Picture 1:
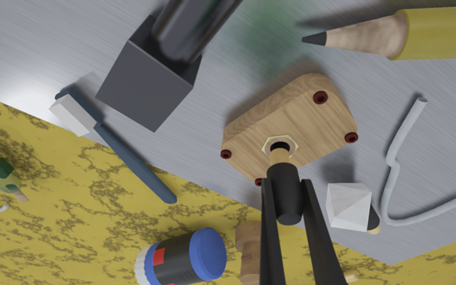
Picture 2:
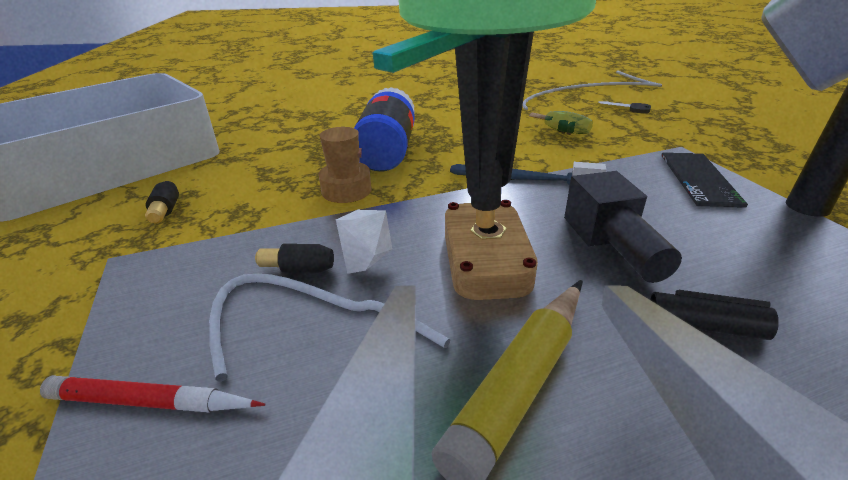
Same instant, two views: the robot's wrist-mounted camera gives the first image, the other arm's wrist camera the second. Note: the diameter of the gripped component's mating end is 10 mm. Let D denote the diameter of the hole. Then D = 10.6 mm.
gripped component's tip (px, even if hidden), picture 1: (278, 152)
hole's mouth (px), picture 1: (279, 148)
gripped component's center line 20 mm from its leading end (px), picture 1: (283, 182)
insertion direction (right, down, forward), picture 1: [0.07, -0.68, 0.73]
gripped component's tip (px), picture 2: (485, 225)
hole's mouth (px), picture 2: (488, 228)
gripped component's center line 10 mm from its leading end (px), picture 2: (485, 209)
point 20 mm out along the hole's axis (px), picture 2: (490, 195)
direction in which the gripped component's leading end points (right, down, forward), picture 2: [0.05, 0.80, 0.59]
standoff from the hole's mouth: 0.9 mm
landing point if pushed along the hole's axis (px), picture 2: (485, 226)
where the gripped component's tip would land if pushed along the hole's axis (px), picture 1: (278, 151)

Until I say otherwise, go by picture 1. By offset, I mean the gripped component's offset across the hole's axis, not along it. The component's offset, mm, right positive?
-0.8 mm

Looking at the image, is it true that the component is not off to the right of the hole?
Yes

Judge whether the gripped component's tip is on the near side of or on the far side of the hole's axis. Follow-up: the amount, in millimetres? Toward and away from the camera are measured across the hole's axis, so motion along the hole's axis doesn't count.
far side, 2.3 mm

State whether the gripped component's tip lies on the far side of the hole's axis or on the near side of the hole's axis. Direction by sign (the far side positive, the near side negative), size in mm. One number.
2.3

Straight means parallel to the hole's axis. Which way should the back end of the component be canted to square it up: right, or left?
It should be canted left.

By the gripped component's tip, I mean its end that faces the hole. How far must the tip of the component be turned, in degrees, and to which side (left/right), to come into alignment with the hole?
1.9 degrees, right
